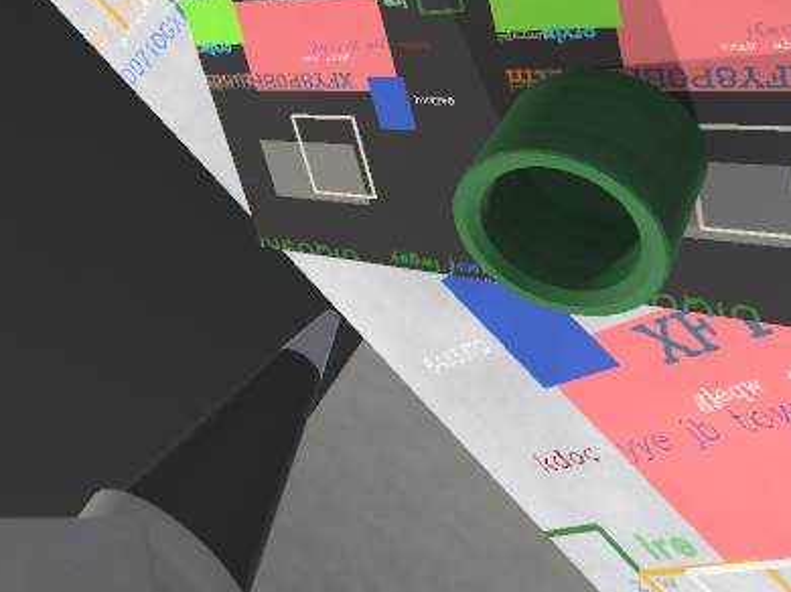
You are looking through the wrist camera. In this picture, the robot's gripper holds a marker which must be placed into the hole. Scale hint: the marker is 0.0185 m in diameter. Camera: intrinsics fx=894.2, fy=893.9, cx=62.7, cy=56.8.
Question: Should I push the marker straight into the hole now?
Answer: No. Swing the marker's tail end 2.2 deg to the left, pivoting on its leading end. Move the marker 17 mm to the right and 2 mm away from the viewer. Then guide it straight in.
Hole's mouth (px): (552, 236)
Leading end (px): (332, 315)
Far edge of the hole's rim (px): (520, 279)
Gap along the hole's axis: 36 mm
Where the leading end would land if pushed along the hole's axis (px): (444, 164)
